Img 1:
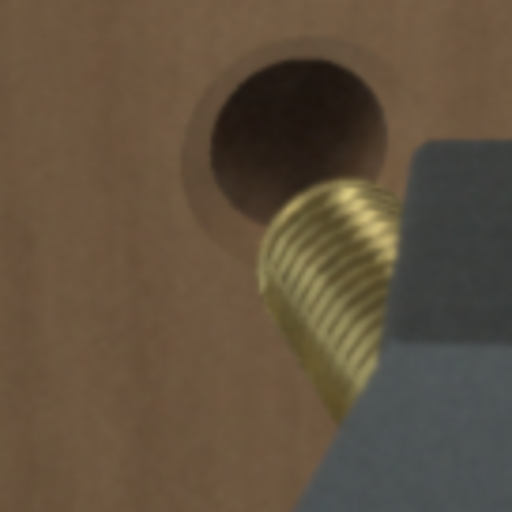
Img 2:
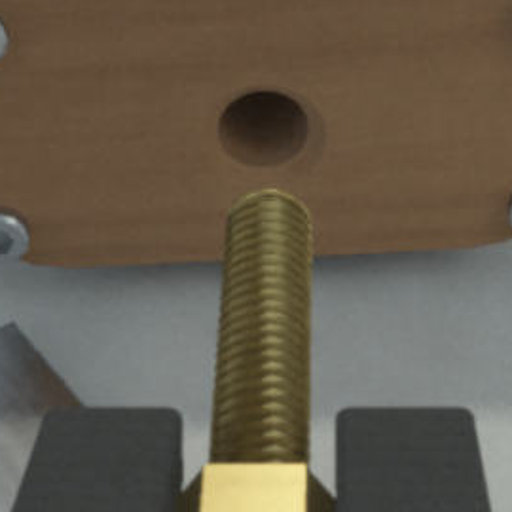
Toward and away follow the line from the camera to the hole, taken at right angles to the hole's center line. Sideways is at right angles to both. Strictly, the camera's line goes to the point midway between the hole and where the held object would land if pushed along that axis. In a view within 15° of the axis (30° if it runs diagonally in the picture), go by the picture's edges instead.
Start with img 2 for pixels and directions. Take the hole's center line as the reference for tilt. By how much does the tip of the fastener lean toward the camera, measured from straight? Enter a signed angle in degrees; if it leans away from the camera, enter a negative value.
7.5°

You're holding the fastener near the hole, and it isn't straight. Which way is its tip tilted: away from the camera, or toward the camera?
toward

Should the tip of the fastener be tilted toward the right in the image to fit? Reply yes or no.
no

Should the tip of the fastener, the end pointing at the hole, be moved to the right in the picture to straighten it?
No
